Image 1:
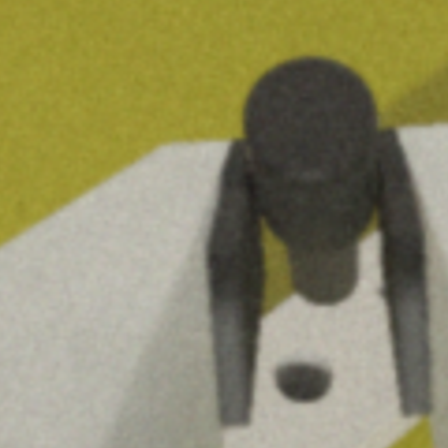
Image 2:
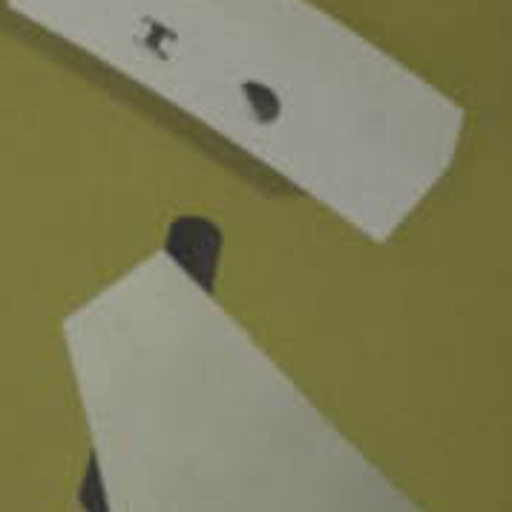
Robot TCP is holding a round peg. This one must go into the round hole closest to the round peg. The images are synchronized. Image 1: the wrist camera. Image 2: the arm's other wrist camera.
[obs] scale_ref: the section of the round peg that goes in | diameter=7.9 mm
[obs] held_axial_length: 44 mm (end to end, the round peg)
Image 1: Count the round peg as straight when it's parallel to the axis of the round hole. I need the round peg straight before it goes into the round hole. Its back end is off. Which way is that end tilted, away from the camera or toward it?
Toward the camera.
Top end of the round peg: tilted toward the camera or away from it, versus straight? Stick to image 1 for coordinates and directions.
Toward
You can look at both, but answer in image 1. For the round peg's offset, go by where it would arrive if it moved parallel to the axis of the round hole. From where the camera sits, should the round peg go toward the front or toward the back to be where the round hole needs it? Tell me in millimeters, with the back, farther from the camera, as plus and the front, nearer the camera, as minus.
+2 mm
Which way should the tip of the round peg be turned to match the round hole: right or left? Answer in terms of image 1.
Left
